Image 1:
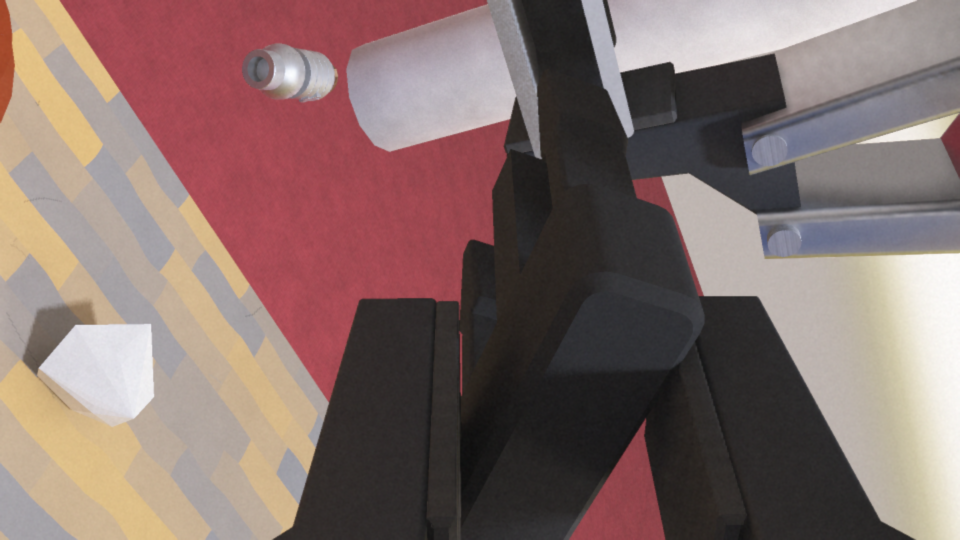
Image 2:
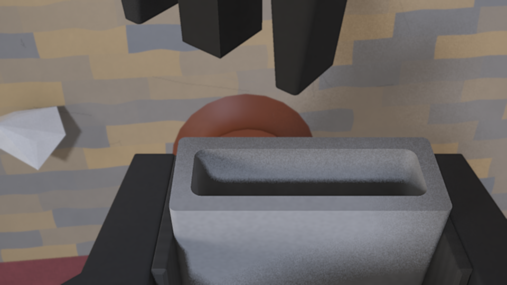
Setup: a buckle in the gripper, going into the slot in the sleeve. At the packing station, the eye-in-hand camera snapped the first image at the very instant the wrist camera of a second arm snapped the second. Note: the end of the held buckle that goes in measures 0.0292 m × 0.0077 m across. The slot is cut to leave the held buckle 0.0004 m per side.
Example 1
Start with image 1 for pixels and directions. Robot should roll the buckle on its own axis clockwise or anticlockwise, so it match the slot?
anticlockwise

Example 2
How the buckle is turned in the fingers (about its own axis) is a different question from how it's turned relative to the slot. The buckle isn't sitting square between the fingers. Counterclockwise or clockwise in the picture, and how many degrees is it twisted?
Clockwise, 21°

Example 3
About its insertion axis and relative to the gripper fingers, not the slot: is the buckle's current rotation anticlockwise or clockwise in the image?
clockwise

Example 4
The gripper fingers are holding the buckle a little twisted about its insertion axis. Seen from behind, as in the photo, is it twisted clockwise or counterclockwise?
Clockwise

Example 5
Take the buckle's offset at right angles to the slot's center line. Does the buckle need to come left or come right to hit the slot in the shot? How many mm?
Right, 4.8 mm

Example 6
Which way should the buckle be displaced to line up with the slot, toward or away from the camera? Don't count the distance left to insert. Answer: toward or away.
toward

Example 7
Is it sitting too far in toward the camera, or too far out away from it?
Too far out away from it
